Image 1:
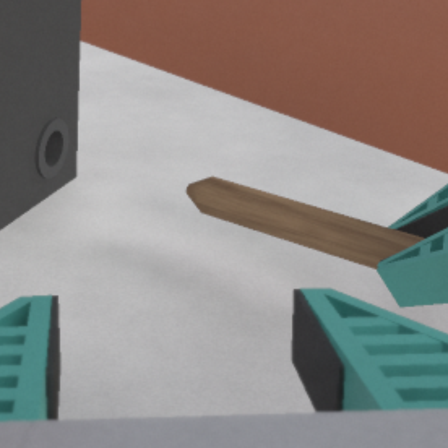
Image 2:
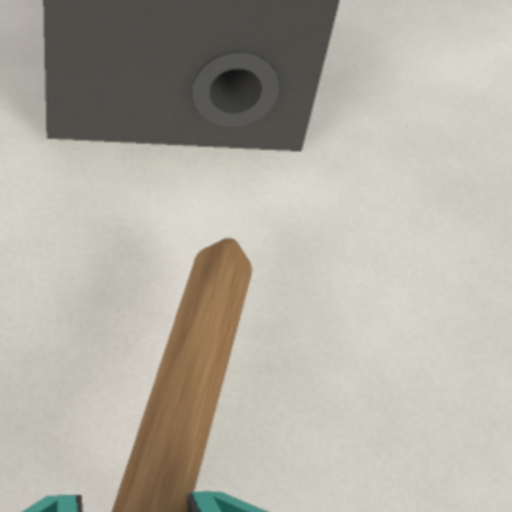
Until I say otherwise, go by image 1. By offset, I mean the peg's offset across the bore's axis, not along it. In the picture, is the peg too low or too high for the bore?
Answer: It's too low in the picture.
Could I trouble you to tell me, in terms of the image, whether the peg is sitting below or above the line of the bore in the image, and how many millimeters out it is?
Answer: Below, 2.7 mm
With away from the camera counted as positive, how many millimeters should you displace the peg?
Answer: 1.1 mm
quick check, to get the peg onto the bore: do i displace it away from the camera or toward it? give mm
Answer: away from the camera, 1.1 mm
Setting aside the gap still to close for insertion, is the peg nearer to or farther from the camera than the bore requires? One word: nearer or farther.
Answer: nearer
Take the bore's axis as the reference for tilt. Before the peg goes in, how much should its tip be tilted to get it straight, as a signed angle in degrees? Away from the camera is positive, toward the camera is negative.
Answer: -13°
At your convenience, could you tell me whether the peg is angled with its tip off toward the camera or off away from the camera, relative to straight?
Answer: Away
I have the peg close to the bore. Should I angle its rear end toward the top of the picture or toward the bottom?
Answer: Top
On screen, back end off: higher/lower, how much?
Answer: Lower, 4°
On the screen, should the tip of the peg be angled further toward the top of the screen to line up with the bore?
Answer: No
